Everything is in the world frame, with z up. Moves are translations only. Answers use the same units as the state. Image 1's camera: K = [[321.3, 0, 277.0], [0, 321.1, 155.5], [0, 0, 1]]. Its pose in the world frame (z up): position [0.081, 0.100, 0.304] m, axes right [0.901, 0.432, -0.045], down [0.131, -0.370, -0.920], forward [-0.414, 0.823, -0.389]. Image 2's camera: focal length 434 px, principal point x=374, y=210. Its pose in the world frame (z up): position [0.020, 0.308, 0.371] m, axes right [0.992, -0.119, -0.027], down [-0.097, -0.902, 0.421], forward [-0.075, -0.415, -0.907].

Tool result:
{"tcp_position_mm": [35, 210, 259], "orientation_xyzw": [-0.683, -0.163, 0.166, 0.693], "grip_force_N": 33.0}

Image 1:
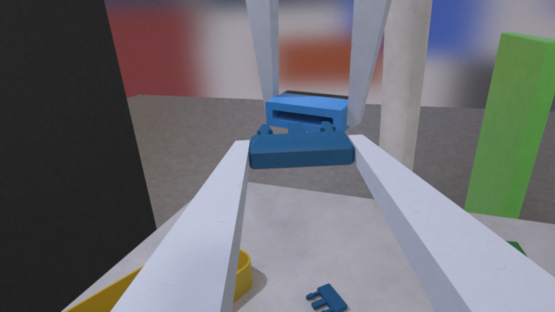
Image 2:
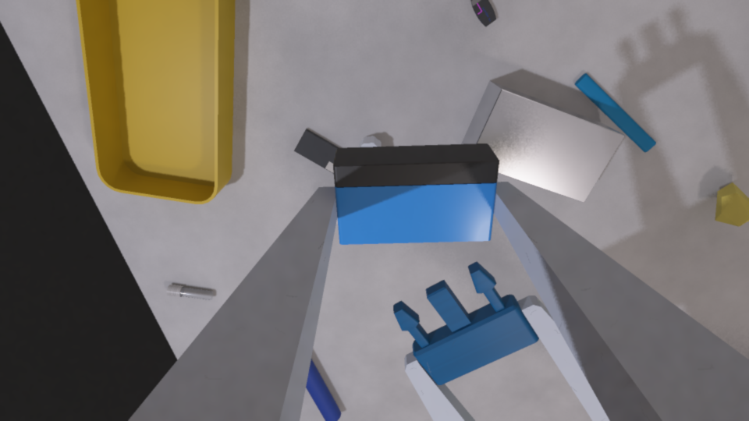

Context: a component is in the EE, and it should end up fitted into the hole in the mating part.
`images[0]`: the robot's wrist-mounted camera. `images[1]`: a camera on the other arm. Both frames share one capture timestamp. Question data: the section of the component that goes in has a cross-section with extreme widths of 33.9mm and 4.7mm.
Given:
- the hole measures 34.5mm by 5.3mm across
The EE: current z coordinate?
259 mm
